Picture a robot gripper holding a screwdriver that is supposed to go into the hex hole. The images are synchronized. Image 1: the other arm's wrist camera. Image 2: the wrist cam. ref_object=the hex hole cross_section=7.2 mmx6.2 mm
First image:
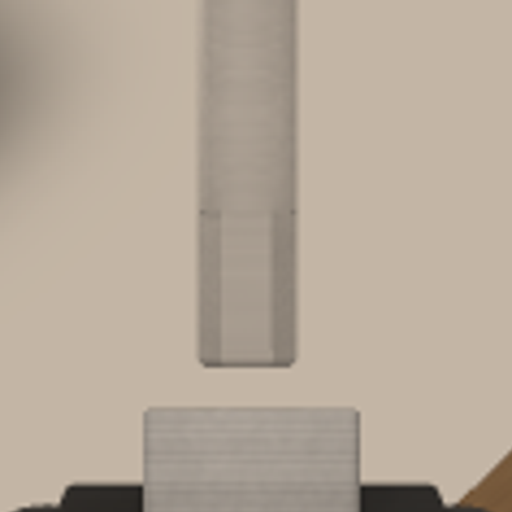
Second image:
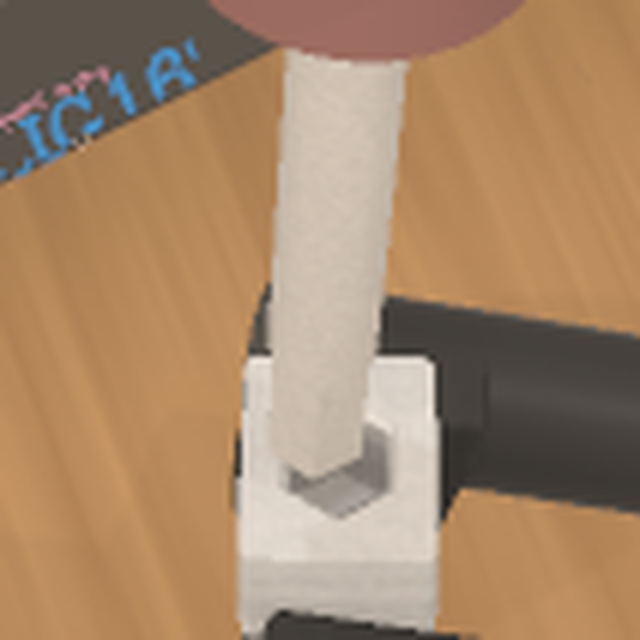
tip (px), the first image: [247, 366]
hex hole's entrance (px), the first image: [251, 410]
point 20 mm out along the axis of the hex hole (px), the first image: [251, 102]
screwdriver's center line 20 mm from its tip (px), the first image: [246, 60]
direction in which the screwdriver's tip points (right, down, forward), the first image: [0.00, 1.00, 0.03]
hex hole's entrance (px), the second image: [338, 455]
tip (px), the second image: [315, 432]
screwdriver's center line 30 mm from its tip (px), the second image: [341, 125]
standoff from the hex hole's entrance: 0.28 cm
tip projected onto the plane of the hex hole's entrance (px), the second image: [315, 458]
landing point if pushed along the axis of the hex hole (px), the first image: [247, 410]

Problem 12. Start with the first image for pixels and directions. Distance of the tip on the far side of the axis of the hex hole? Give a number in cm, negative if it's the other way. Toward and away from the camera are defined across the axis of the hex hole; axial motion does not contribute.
0.15

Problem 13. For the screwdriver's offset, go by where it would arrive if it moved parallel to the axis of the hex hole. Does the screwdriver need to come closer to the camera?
Yes.

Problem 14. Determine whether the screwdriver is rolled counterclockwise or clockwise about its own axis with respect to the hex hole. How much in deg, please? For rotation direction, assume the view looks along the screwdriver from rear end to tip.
clockwise, 1 deg

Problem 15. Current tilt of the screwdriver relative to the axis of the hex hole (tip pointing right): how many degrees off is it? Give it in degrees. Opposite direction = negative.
0

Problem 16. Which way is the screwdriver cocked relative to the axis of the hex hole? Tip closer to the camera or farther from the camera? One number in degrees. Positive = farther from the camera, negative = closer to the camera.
3

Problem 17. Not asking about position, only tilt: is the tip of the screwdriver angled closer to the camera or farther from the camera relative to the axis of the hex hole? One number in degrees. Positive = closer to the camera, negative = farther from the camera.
-3
